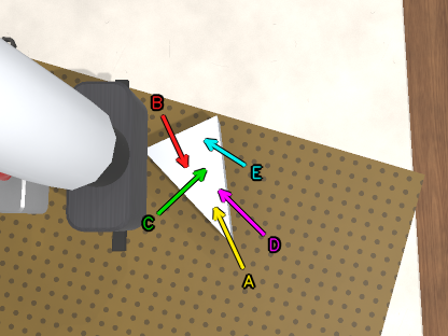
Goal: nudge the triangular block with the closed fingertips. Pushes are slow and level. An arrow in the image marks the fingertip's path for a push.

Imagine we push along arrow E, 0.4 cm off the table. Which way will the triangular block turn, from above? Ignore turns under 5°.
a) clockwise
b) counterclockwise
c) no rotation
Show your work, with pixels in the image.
The push goes from (244, 164) to (206, 140).
In the image, it goes mostly left.
The center of mass is at (199, 171).
The push's line passes above the center of mass.
Pushing left, above the center of mass, turns it counterclockwise.
Answer: b
